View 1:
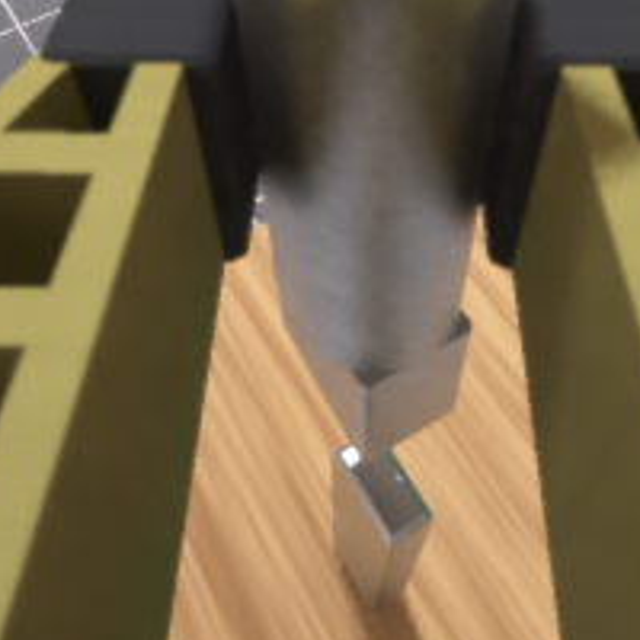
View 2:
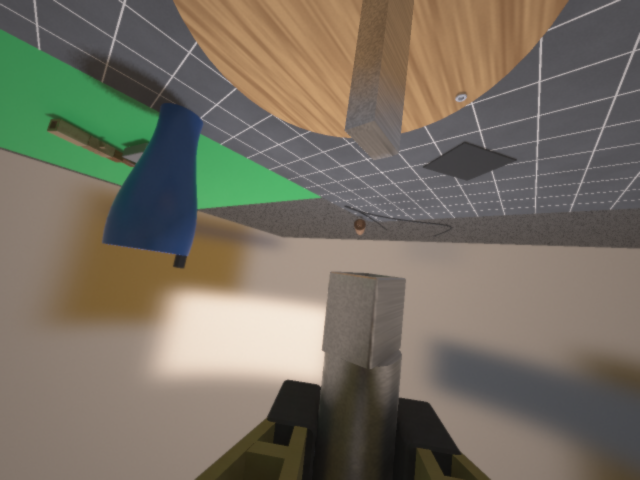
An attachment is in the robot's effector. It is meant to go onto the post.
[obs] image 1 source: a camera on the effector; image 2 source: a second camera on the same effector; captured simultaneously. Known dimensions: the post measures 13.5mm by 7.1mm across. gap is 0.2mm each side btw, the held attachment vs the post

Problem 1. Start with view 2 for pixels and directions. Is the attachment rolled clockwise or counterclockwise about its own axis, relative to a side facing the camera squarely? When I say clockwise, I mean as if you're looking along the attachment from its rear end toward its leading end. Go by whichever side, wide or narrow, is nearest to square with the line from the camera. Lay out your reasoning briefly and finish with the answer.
Across its leading end, its midline runs from (348, 271) to (394, 278)
Square to the camera, that would run from (345, 272) to (395, 277)
So it's rolled about 24° counterclockwise
=> Counterclockwise
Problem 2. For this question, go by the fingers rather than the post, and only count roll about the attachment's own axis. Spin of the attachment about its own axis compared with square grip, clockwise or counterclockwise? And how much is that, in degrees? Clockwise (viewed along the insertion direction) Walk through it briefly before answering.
Across its leading end, its midline runs from (348, 271) to (394, 278)
Square in the fingers, that would run from (345, 272) to (395, 277)
So it's rolled about 32° counterclockwise
=> Counterclockwise, 32°
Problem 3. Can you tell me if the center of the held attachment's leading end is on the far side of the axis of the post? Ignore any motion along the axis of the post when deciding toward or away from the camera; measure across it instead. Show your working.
View 2: leading end at (370, 274), post at (372, 146)
View 1: leading end at (365, 363), post at (382, 482)
Let g be the gap along the axis, d the offset away from view 2's camera, and s the offset to the right in view 2
s ≈ 2.7 mm
In view 2 it looks 26.9 mm out along the axis: 0.85 g + 0.52 d - 0.01 s = 26.9
In view 1 it looks 10.6 mm out along the axis: 0.25 g + 0.93 d - 0.28 s = 10.6
Solving: g = 29.0 mm, d = 4.4 mm
=> Yes
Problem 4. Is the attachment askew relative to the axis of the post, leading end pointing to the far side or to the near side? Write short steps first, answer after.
If it were straight, the attachment would be seen about 88° from end-on
It's seen about 92° from end-on
Its rear end leans 92 - 88 = 4° to the far side, so its leading end points to the near side
=> Near side
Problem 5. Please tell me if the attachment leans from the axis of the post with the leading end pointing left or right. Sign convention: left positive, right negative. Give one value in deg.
1
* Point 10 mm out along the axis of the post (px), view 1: (386, 459)
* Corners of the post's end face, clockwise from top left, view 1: (342, 454), (373, 433), (423, 513), (391, 536)
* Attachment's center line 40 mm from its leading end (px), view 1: (368, 88)
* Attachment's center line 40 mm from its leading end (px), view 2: (353, 463)
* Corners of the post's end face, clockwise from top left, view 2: (350, 136), (371, 129), (392, 156), (373, 160)
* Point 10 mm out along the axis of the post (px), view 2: (367, 187)
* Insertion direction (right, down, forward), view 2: [0.14, -0.98, 0.15]
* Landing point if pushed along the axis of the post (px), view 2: (383, 157)
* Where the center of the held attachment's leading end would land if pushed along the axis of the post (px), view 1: (358, 448)
